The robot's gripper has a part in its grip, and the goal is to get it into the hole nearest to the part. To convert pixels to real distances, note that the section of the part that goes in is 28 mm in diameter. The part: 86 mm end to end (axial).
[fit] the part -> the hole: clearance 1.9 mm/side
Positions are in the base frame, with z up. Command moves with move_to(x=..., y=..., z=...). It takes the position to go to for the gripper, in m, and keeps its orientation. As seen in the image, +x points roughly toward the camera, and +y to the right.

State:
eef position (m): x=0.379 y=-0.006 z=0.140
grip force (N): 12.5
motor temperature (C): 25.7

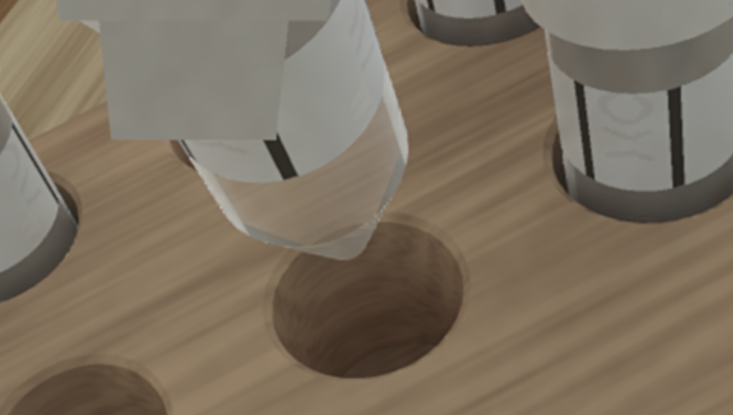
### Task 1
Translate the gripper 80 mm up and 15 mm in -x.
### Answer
move_to(x=0.364, y=-0.006, z=0.220)
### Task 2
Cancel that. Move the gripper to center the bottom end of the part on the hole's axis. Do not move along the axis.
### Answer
move_to(x=0.379, y=-0.006, z=0.140)
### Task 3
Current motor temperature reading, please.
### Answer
25.7 C
